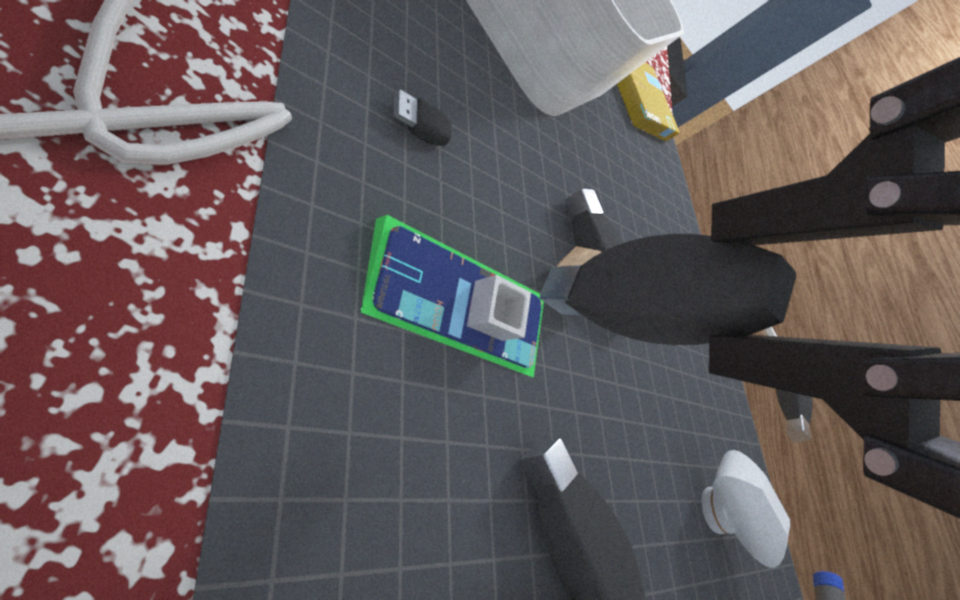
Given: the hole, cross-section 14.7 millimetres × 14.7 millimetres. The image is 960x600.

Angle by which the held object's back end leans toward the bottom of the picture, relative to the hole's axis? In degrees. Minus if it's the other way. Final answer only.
8

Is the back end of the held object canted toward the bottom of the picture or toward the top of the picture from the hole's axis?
Down

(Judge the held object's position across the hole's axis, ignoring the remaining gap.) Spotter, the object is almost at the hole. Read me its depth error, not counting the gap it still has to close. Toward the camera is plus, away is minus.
-1.4 mm

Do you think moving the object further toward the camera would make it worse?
No

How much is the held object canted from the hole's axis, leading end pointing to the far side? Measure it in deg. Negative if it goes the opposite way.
9

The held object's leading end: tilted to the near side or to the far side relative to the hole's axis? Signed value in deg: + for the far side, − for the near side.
9

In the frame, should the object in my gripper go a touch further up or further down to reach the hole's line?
down

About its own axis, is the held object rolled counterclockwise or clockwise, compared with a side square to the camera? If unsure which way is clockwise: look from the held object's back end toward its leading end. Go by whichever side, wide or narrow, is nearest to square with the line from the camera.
Clockwise

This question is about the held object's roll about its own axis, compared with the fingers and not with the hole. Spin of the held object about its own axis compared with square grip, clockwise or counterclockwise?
Clockwise

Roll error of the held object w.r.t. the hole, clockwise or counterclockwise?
Clockwise

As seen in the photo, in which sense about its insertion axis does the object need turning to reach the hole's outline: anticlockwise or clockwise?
anticlockwise

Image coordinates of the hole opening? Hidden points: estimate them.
(510, 306)

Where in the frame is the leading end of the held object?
(556, 290)

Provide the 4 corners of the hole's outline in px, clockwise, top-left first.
(499, 282), (526, 295), (521, 330), (493, 318)

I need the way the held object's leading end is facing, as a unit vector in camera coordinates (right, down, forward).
[-0.55, -0.01, 0.84]

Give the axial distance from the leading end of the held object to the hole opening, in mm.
22.9 mm

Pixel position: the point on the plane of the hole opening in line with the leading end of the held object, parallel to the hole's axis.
(512, 300)

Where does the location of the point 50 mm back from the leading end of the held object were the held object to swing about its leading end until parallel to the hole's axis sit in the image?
(692, 259)

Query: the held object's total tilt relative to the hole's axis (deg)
12°

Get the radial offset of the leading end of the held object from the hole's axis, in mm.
2.5 mm
